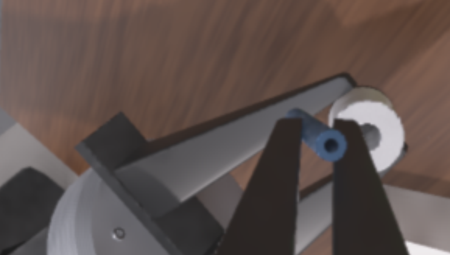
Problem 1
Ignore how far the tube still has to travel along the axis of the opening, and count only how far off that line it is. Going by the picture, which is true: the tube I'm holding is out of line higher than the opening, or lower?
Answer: higher

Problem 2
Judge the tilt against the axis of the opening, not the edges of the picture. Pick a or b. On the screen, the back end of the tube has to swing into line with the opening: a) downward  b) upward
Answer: a

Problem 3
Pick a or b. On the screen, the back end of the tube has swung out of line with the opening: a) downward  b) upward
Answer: b

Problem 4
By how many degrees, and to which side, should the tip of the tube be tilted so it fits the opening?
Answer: 8° to the right

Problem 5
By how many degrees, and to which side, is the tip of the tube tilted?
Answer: 8° to the left

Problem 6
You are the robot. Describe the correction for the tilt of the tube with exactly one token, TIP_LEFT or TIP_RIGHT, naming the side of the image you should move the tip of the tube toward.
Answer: TIP_RIGHT

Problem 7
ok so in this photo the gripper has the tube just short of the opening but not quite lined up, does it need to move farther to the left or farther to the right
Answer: farther to the right

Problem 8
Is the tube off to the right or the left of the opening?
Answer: It's off to the left.

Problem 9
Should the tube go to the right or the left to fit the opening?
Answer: It should go to the right.
